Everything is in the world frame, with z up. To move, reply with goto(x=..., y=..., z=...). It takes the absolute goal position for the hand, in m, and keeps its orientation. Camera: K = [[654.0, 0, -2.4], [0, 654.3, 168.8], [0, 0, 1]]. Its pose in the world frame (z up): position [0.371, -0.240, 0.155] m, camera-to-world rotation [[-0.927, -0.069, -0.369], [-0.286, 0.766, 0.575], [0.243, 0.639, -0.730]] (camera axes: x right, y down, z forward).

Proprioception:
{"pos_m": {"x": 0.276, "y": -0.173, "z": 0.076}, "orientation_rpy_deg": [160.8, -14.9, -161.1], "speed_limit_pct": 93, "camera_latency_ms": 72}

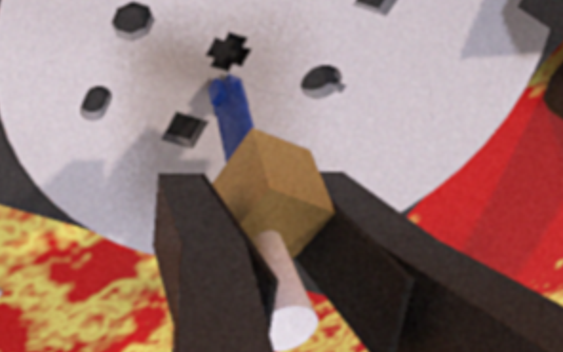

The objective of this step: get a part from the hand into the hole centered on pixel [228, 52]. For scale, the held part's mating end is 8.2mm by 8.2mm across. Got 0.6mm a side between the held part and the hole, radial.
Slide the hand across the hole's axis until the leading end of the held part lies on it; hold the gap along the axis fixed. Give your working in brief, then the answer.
Now at {"x": 0.276, "y": -0.173, "z": 0.076}
Move by {"x": 0.003, "y": -0.008, "z": -0.001}
x: 0.276 + 0.003 = 0.279
y: -0.173 - 0.008 = -0.181
z: 0.076 - 0.001 = 0.075
Final answer: goto(x=0.279, y=-0.181, z=0.075)
